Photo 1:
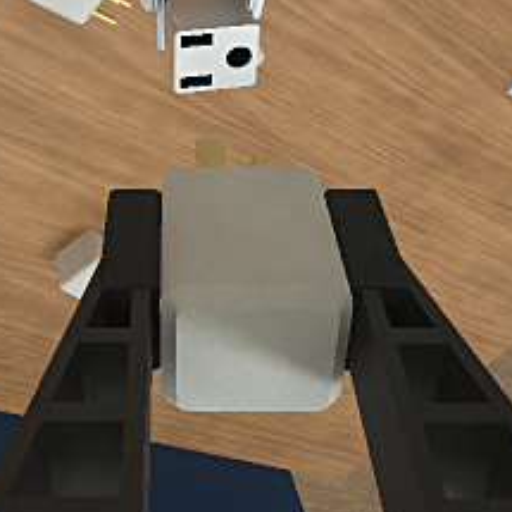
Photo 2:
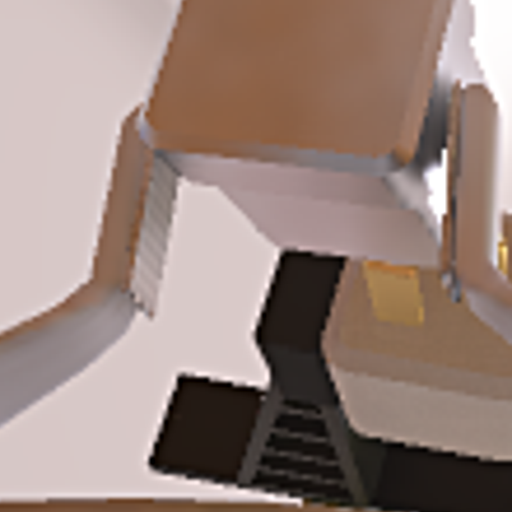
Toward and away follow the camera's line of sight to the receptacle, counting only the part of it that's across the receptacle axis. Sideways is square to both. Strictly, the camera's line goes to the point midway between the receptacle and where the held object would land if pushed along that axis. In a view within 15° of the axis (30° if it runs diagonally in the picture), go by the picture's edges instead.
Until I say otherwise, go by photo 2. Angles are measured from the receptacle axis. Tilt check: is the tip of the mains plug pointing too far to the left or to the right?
right
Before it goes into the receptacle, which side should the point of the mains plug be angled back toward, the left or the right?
It should be angled back toward the left.
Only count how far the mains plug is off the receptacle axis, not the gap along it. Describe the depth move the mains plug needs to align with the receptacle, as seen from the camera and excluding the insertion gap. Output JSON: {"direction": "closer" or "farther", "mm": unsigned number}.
{"direction": "closer", "mm": 6.4}
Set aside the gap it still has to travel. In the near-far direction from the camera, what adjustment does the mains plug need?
Move it nearer the camera.
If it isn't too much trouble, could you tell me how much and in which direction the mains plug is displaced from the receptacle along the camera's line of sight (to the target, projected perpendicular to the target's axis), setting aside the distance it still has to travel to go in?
6.4 mm away from the camera
